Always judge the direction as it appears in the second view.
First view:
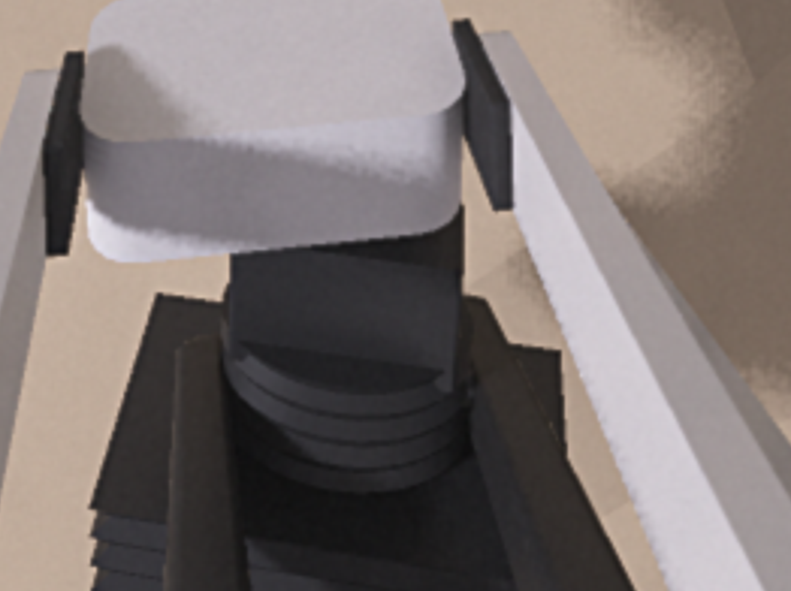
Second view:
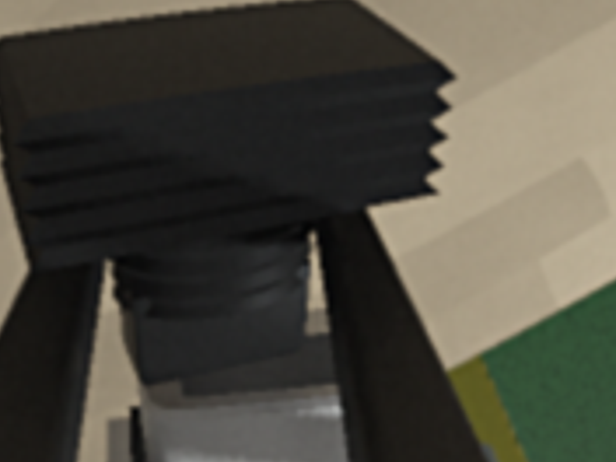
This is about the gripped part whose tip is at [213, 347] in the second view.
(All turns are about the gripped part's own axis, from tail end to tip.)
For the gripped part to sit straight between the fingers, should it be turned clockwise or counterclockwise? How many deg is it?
19° clockwise
